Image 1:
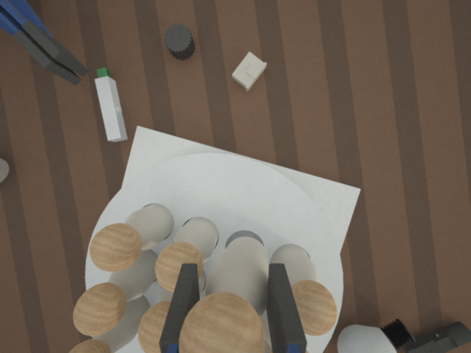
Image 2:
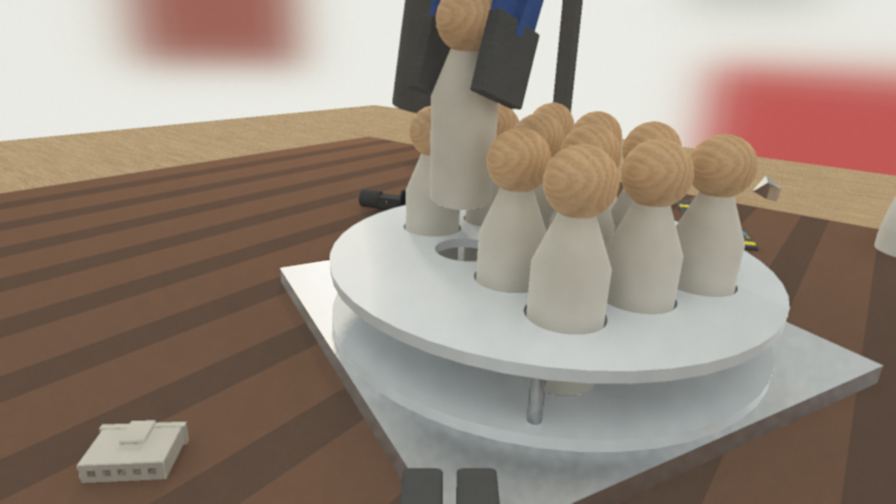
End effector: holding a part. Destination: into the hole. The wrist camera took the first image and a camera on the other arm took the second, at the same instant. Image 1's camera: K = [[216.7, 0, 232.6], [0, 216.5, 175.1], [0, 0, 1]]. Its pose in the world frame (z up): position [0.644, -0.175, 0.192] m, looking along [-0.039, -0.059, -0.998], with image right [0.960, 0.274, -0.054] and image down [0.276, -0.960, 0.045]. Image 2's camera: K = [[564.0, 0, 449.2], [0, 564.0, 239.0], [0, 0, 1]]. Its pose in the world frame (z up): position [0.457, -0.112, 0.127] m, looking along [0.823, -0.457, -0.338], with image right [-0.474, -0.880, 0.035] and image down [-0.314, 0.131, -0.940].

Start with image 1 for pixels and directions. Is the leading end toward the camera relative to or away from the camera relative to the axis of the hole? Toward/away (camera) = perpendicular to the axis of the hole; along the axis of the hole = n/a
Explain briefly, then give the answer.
Image 1: leading end at (246, 258), hole at (244, 249)
Image 2: leading end at (460, 197), hole at (466, 249)
Let g be the gap along the axis, d the offset away from image 1's camera, and s the offset to the right in image 1
s ≈ 1.0 mm
In image 1 it looks 5.1 mm out along the axis: 0.37 g + 0.93 d - 0.01 s = 5.1
In image 2 it looks 22.3 mm out along the axis: 0.94 g + 0.26 d + 0.24 s = 22.3
Solving: g = 24.7 mm, d = -4.3 mm
Final answer: Toward
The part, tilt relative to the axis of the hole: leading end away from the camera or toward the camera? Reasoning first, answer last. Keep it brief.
If it were straight, the part would be seen about 24° from end-on
It's seen about 18° from end-on
Its tail end leans 24 - 18 = 6° toward the camera, so its leading end points away from the camera
Final answer: Away
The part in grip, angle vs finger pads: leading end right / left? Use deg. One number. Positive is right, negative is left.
9
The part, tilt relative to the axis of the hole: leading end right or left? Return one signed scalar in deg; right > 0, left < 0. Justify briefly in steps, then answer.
Leading end at (246, 258)
50 mm back along its center line: (233, 300)
If it were straight, that would be at (246, 315)
The difference has a component of 12.9 px left
At about 2.63 px/mm, that's 12.9 / 2.63 = 4.9 mm
Its tail end leans asin(4.9 / 50) = 6° that way, so its leading end points right
Final answer: 6
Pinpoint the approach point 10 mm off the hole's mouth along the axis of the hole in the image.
(244, 255)
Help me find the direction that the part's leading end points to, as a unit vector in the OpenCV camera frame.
[0.15, 0.06, 0.99]
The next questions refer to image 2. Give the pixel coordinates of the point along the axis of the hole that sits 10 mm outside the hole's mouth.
(467, 228)
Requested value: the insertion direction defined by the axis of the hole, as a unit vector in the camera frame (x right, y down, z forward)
[-0.04, 0.94, 0.34]
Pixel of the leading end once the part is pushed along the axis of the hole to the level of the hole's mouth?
(458, 251)
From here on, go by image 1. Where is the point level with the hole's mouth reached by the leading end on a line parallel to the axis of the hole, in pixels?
(245, 244)
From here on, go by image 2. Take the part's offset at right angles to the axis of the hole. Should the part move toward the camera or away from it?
away
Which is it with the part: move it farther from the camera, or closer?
Move it farther from the camera, 2.4 mm.
